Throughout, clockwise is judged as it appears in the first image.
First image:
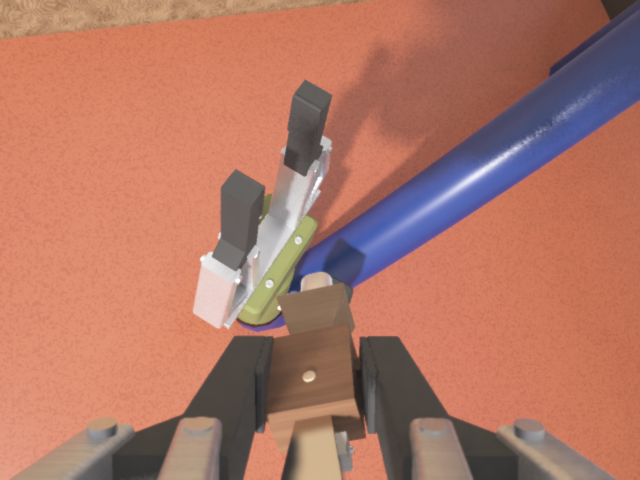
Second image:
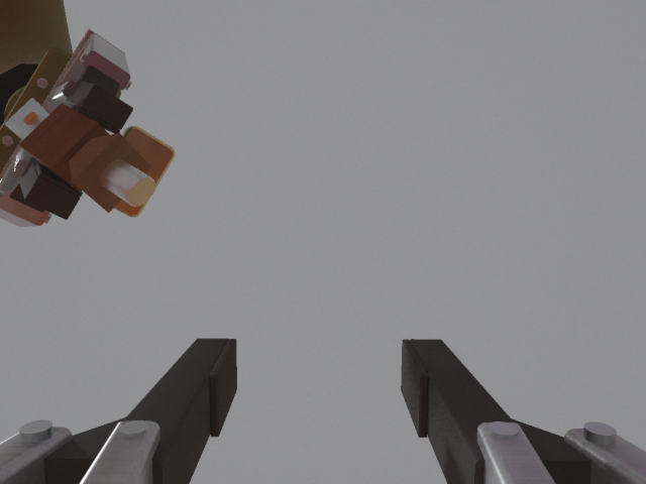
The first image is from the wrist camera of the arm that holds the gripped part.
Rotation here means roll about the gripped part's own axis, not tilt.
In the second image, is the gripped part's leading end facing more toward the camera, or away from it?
Toward

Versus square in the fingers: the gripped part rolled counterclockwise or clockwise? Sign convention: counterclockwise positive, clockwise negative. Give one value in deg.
14
